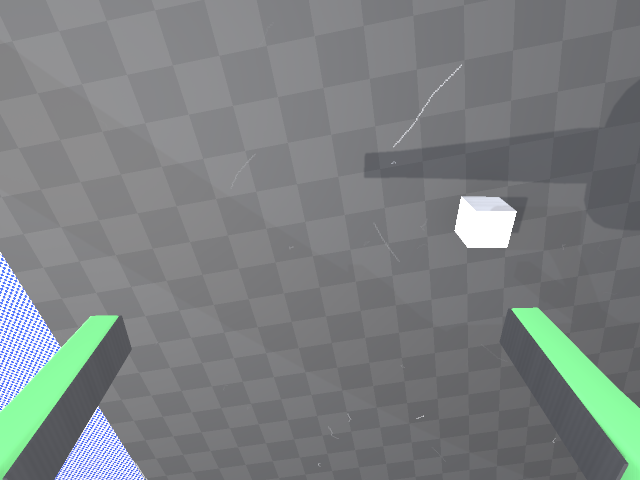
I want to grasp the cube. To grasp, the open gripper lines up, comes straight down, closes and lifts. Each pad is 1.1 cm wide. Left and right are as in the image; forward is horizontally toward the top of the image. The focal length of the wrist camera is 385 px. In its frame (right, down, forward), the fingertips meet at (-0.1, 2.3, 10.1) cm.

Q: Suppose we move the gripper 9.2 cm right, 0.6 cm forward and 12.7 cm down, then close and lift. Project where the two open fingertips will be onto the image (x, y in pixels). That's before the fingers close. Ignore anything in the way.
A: (390, 170) and (567, 167)

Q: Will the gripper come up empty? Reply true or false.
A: true

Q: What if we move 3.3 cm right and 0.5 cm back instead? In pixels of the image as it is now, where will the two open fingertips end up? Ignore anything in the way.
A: (255, 345) and (619, 338)
